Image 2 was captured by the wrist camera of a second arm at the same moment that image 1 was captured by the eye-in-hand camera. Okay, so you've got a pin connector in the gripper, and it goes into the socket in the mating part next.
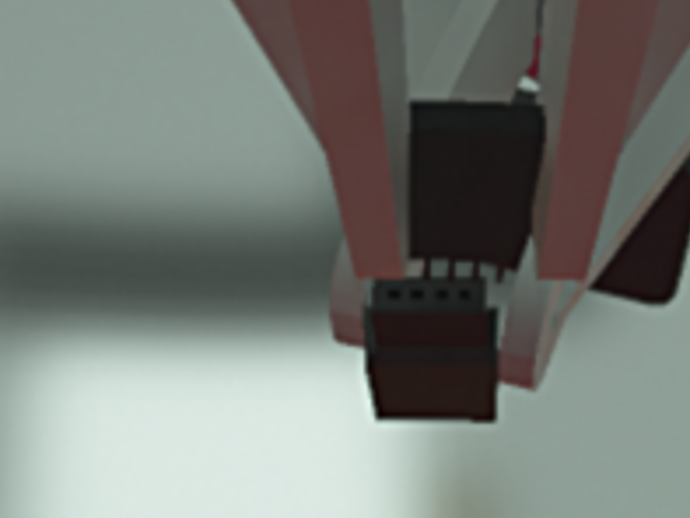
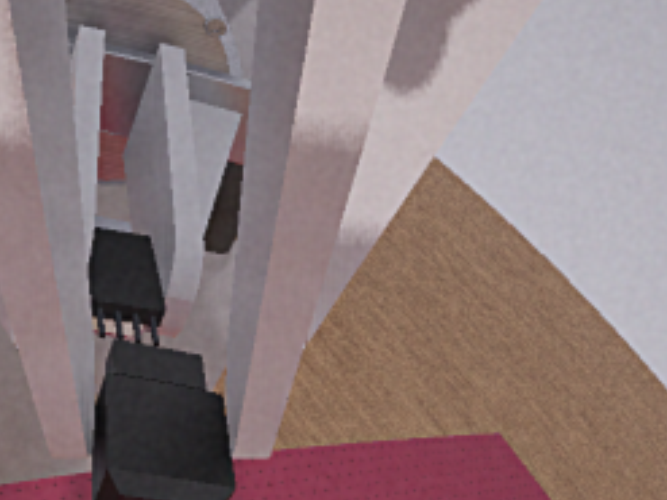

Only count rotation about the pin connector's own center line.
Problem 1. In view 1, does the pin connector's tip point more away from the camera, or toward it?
away
